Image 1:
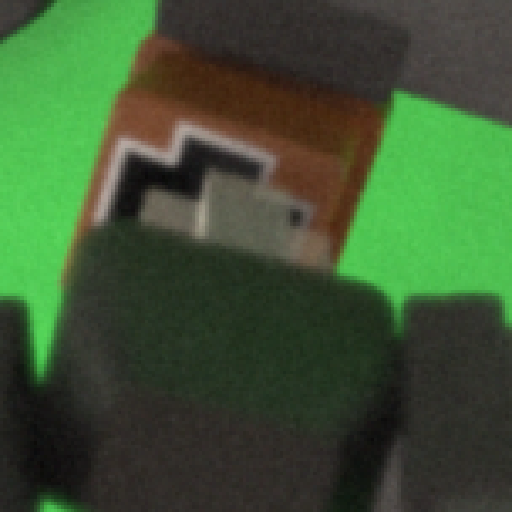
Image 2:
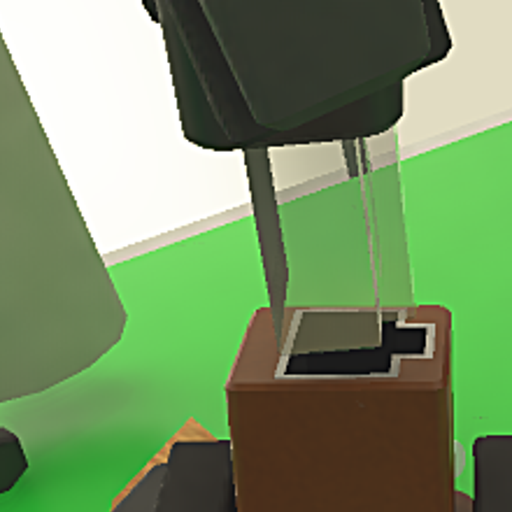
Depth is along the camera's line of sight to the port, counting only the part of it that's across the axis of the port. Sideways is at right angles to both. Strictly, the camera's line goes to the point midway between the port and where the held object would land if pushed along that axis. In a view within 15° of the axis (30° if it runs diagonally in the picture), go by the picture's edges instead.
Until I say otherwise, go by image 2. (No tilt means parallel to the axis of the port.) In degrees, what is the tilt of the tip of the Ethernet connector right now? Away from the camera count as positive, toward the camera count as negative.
+7°
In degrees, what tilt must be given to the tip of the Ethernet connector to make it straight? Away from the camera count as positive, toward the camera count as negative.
-7°
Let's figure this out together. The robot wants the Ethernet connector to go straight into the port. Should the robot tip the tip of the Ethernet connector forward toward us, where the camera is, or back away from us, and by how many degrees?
Forward toward us, 7 degrees.
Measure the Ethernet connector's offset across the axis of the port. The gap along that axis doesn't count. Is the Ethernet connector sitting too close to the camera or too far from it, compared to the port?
Too close
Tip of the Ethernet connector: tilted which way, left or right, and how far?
5° to the right
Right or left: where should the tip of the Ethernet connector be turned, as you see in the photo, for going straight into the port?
left
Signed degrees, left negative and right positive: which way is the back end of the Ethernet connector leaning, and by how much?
-5°
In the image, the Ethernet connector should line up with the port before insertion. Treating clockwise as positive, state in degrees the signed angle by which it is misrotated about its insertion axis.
-2°
